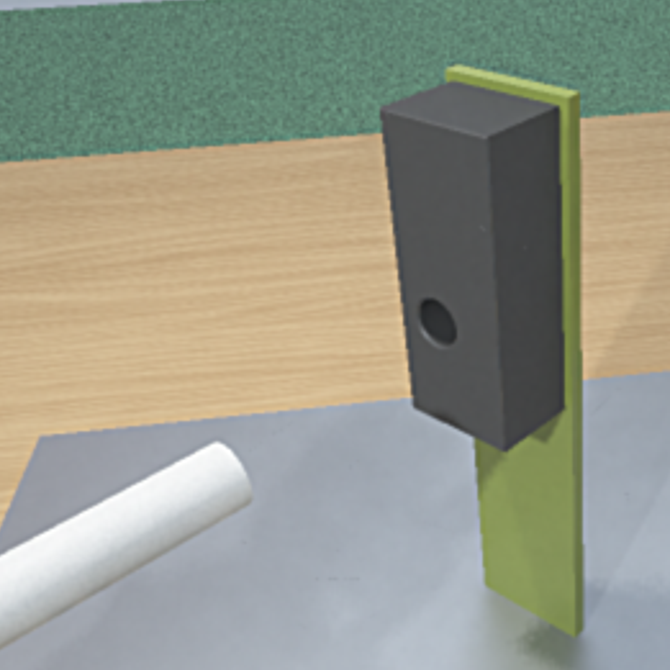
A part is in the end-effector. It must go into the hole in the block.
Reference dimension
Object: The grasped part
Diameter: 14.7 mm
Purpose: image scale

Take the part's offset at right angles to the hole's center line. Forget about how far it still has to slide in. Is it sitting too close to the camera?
Yes

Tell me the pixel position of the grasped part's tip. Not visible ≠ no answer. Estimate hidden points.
(231, 474)

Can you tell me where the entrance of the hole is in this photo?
(436, 323)

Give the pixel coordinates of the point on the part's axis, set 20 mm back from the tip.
(143, 523)

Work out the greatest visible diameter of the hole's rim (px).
52

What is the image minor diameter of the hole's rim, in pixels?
31

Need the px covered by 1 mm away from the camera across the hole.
2.1

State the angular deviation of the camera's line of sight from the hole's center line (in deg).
53

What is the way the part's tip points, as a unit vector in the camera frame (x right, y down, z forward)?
[0.67, -0.42, 0.61]

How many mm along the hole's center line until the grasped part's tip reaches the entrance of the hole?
90 mm

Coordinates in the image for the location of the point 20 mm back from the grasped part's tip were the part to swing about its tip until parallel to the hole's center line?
(146, 525)

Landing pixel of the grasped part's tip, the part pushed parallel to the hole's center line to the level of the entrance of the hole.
(514, 304)
